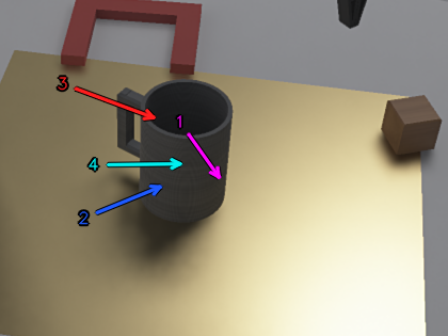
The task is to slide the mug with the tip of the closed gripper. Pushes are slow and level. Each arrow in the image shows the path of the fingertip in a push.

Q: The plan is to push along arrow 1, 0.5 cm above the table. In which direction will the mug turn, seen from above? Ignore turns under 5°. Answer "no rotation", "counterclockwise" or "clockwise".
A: clockwise
